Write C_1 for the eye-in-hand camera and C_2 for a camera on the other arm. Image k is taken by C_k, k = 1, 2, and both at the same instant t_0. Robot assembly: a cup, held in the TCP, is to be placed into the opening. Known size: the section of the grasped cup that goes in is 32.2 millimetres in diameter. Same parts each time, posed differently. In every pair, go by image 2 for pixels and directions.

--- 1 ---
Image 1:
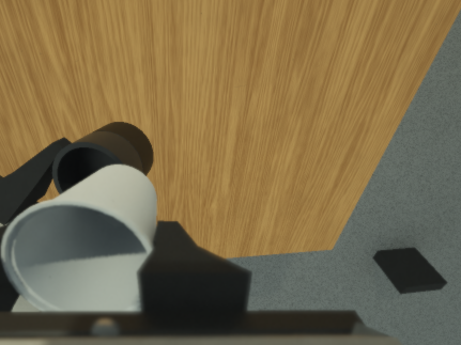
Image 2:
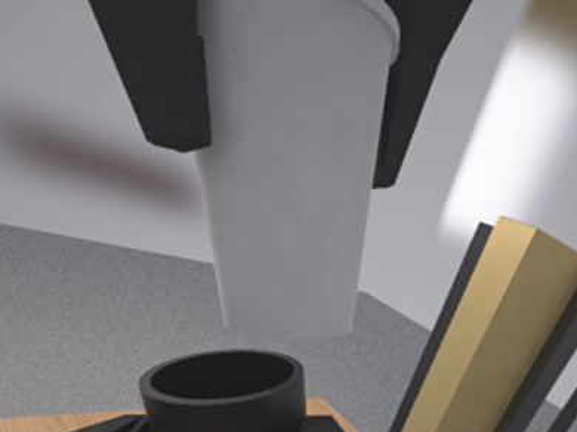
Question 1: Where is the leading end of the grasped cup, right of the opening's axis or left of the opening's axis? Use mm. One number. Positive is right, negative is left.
+17.4
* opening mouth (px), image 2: (225, 372)
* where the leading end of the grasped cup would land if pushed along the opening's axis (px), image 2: (292, 361)

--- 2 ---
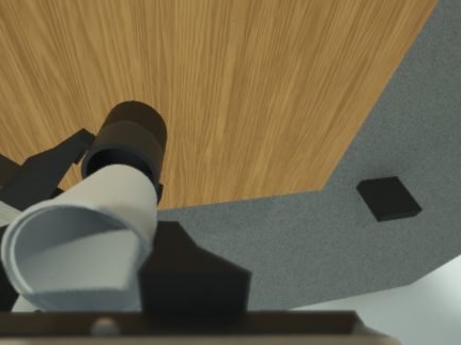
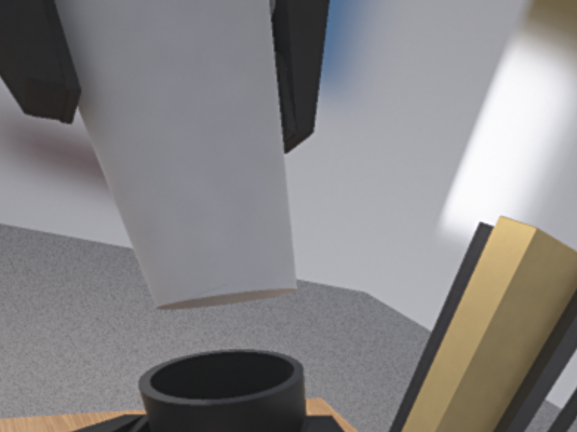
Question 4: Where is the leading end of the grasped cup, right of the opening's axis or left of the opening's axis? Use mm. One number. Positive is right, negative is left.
+3.7
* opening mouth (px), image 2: (225, 372)
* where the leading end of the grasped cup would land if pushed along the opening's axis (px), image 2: (240, 367)

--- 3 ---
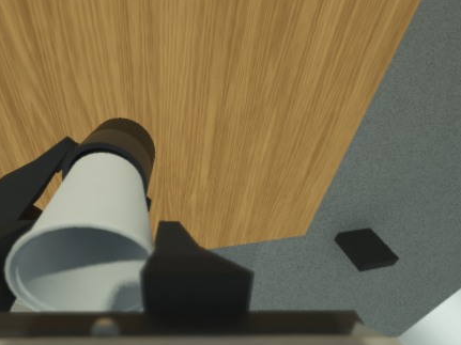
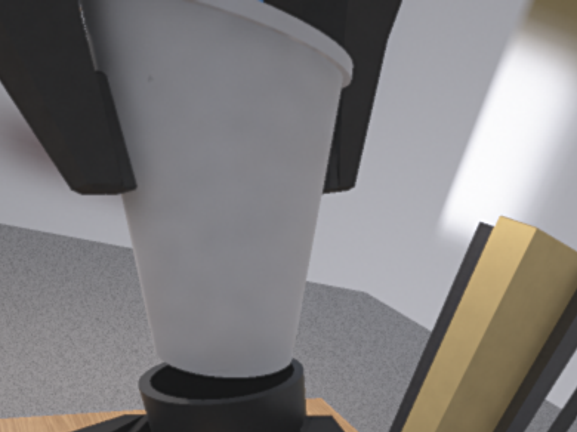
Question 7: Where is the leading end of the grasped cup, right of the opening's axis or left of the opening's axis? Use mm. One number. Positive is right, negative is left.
+1.2
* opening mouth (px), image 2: (225, 372)
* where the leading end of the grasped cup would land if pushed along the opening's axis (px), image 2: (229, 369)
